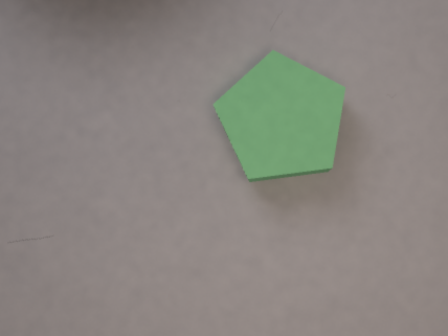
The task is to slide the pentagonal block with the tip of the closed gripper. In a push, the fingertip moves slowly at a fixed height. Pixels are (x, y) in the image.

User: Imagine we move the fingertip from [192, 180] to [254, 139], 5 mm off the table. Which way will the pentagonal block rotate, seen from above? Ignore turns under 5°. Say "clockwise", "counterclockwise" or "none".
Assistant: none
